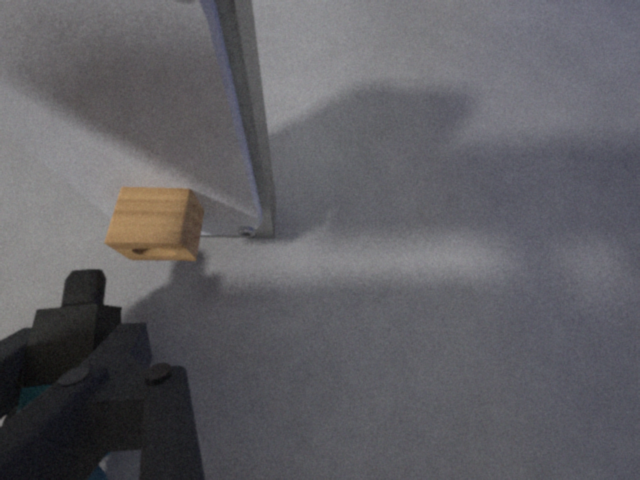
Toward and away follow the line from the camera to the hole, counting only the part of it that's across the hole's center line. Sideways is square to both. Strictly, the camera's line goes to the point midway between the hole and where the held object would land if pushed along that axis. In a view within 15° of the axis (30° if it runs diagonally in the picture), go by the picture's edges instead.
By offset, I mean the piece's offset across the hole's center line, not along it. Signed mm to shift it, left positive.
-13.1 mm
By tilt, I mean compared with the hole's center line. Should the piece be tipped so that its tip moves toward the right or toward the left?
Its tip should move toward the right.
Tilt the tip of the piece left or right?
Right
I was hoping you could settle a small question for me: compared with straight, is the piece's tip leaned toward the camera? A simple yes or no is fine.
Yes
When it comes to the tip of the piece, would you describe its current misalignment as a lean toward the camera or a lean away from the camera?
Toward
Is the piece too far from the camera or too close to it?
Too far from the camera, by 21.5 mm.
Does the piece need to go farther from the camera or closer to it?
Closer to the camera, by 21.5 mm.
